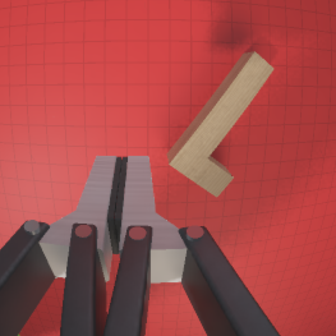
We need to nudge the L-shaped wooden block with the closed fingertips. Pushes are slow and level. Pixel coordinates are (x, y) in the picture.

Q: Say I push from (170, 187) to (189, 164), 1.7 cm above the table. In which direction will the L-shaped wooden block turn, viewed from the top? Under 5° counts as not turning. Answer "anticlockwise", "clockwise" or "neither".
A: neither
